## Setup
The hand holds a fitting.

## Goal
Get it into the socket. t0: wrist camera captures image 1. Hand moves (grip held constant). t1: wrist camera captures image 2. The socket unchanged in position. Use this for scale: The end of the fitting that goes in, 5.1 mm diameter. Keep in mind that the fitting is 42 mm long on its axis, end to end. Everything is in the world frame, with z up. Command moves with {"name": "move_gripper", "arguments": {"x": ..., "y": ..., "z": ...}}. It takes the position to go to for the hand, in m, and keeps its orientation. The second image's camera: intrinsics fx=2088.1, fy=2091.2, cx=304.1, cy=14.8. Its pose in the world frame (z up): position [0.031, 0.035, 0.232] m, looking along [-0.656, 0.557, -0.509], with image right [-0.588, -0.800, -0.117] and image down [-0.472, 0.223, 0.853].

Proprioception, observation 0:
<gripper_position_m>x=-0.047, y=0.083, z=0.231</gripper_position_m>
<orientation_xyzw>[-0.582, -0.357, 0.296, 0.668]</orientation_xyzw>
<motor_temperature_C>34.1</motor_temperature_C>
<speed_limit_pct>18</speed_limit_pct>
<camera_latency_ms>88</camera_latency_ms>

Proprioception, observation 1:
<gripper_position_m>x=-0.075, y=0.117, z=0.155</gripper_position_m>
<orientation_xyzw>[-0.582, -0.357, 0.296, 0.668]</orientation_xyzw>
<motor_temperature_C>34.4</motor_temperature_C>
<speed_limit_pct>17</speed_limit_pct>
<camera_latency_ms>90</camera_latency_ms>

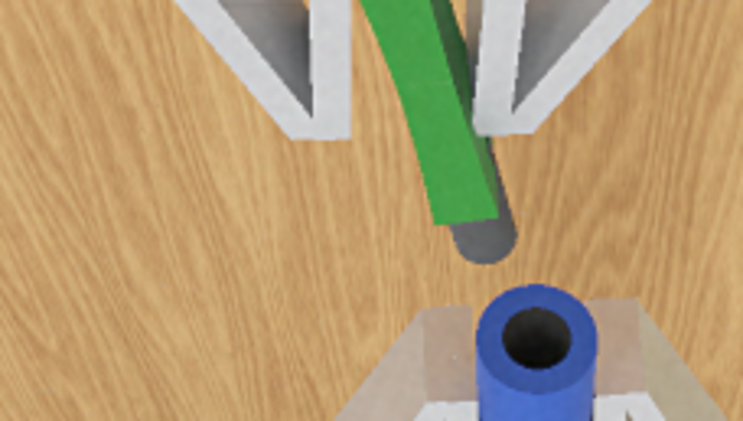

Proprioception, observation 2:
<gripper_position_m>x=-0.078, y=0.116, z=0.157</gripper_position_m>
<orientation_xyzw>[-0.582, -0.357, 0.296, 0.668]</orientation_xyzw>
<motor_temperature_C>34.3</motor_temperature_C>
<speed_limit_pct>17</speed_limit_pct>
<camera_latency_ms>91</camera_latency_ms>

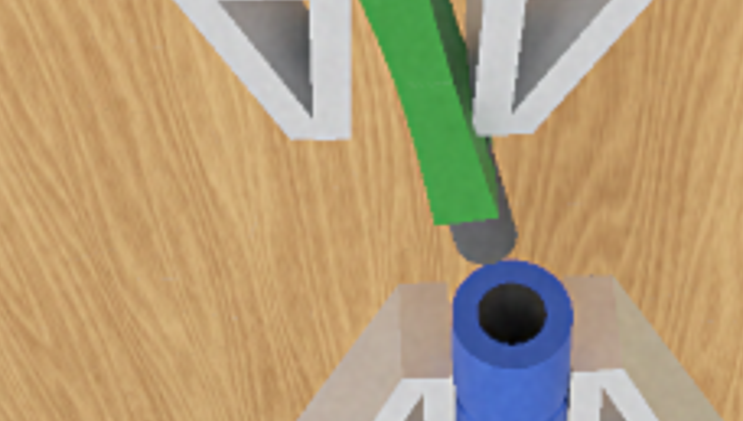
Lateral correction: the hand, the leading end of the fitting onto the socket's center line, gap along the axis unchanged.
{"name": "move_gripper", "arguments": {"x": -0.079, "y": 0.114, "z": 0.159}}
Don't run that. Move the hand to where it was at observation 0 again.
{"name": "move_gripper", "arguments": {"x": -0.047, "y": 0.083, "z": 0.231}}
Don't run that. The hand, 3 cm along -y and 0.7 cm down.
{"name": "move_gripper", "arguments": {"x": -0.078, "y": 0.086, "z": 0.150}}
